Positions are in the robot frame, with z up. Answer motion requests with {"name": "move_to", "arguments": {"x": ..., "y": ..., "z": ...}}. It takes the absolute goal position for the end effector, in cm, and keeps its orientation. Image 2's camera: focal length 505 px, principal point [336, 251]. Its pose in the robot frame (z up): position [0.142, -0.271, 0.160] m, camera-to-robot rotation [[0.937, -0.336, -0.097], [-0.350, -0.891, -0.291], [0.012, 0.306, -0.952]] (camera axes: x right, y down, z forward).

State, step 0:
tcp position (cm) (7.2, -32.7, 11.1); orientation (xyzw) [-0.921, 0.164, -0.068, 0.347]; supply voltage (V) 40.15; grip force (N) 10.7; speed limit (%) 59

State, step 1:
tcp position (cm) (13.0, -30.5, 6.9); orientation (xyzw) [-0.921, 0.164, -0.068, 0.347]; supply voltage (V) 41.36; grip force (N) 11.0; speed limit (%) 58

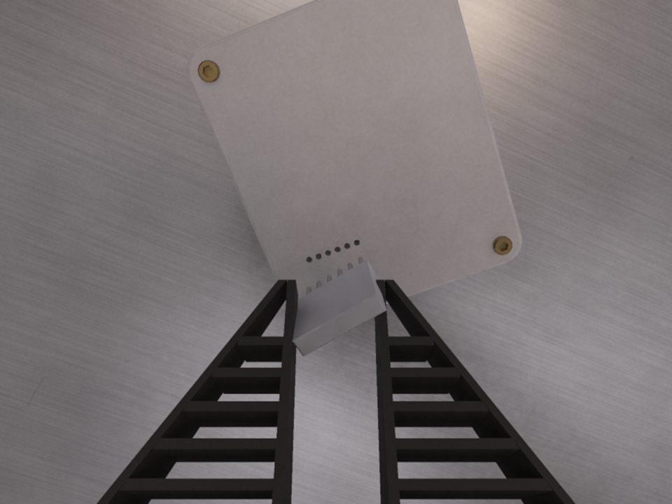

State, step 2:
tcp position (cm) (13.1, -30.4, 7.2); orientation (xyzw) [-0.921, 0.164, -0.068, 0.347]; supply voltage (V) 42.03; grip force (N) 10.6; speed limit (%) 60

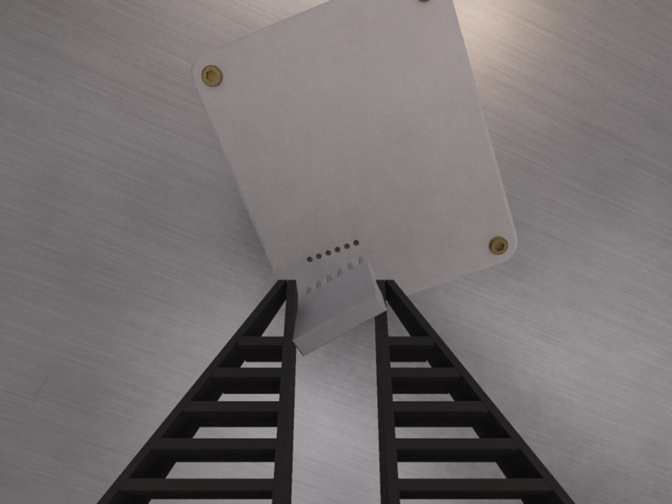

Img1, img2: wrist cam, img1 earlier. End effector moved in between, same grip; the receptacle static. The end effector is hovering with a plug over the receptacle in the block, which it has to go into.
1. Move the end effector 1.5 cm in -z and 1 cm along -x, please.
{"name": "move_to", "arguments": {"x": 12.1, "y": -30.4, "z": 5.7}}
